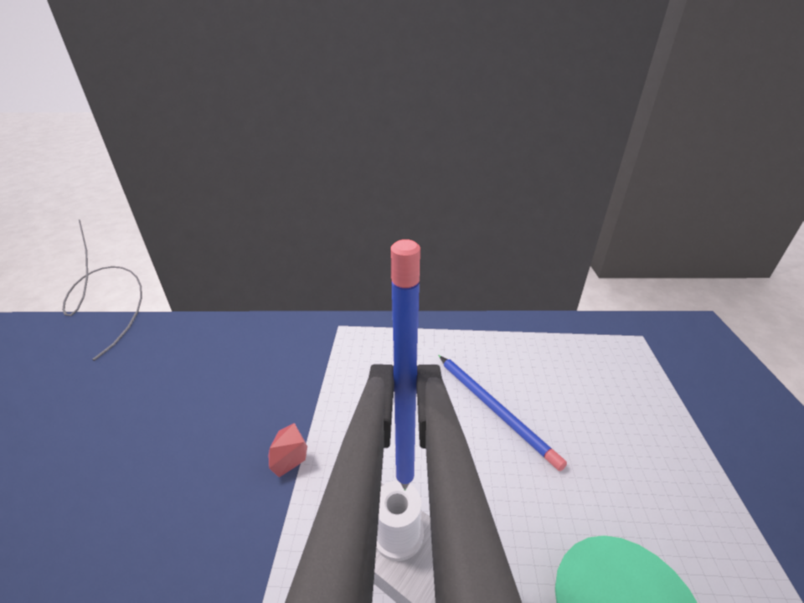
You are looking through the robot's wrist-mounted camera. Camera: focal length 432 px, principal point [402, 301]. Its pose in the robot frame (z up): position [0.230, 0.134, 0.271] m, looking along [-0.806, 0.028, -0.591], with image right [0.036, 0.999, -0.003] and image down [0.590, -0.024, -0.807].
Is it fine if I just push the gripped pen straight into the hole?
Not yet. Shift the gripped pen 3.8 mm left and 4.7 mm away from the camera. Then push it straight in.
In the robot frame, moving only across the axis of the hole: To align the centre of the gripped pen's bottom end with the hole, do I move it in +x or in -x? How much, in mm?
-x, 4.8 mm
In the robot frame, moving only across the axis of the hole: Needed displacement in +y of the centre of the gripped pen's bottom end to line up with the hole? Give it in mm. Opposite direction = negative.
-3.7
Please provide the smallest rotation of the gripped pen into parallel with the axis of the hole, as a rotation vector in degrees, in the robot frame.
[0, 0, 0]
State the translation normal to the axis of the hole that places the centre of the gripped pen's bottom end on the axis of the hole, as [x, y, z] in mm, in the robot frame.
[-4.8, -3.7, 0.0]
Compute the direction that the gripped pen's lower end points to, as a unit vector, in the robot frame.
[0.00, 0.00, -1.00]
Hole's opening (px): [397, 502]
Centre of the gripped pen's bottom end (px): [405, 490]
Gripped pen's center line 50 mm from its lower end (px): [405, 421]
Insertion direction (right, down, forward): [0.00, 0.81, 0.59]
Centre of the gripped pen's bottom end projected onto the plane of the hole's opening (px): [404, 511]
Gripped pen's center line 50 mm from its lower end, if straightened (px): [405, 421]
